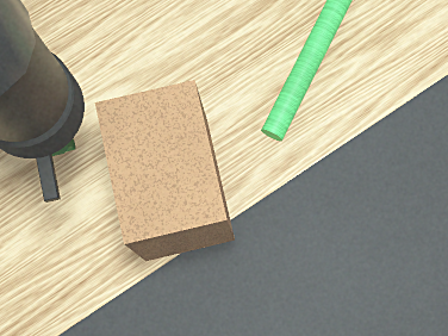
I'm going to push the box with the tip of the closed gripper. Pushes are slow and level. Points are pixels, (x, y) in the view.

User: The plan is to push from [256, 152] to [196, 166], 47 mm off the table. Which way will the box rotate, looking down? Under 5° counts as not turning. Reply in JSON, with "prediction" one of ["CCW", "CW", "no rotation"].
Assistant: {"prediction": "no rotation"}
